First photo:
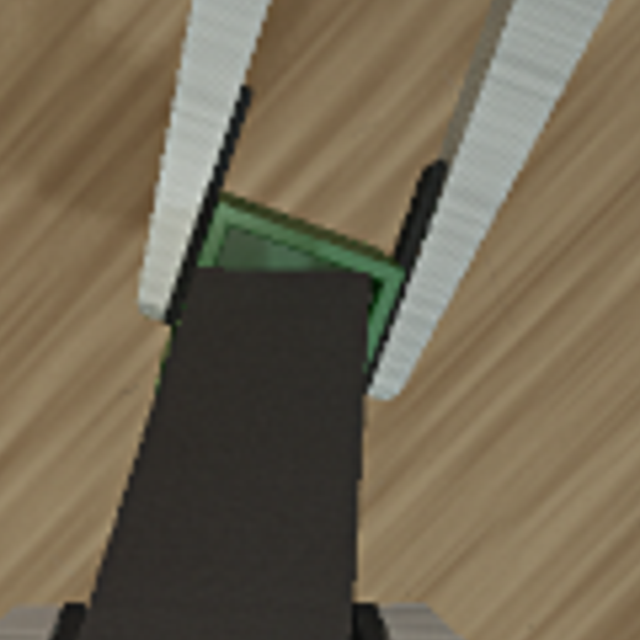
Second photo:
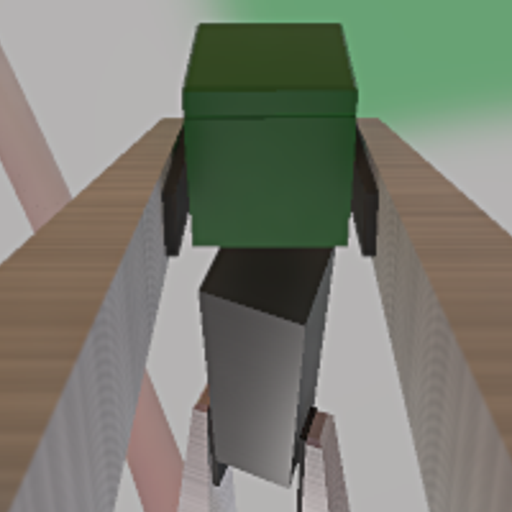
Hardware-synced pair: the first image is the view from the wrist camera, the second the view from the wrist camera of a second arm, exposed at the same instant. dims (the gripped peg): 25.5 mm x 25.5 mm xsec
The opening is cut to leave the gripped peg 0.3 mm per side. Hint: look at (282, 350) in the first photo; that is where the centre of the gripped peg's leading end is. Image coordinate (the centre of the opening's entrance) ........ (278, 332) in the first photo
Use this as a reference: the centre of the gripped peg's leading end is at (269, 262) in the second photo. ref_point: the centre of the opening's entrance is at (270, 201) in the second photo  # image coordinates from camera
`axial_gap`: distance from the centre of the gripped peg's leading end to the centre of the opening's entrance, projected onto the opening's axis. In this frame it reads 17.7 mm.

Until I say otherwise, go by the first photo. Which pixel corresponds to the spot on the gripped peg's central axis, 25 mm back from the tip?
(269, 425)

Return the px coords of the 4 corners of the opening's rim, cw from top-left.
(229, 225), (383, 282), (324, 434), (175, 381)

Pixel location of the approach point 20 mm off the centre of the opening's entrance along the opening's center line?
(283, 353)

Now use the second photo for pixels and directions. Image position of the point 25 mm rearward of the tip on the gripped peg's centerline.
(268, 317)

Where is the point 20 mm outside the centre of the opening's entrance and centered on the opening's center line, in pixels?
(270, 270)

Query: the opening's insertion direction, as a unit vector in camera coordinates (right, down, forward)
[-0.01, -0.87, -0.50]

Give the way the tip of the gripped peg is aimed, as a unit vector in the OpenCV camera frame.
[0.00, -0.70, -0.71]

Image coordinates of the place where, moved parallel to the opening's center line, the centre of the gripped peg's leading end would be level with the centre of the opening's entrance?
(269, 200)

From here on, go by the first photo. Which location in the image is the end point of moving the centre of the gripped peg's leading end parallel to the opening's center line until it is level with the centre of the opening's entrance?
(277, 332)

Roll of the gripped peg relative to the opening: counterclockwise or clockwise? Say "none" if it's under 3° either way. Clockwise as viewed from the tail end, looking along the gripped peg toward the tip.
Counterclockwise

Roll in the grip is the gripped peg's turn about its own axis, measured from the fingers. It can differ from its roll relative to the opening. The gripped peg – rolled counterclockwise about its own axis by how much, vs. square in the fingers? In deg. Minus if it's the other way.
0.8

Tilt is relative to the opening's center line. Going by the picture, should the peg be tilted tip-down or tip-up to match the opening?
tip-down

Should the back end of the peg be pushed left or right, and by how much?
Right, 6.0°

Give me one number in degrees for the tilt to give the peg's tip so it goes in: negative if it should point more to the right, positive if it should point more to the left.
+6.0°

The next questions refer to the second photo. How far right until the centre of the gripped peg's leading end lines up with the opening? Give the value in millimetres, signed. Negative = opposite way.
0.1
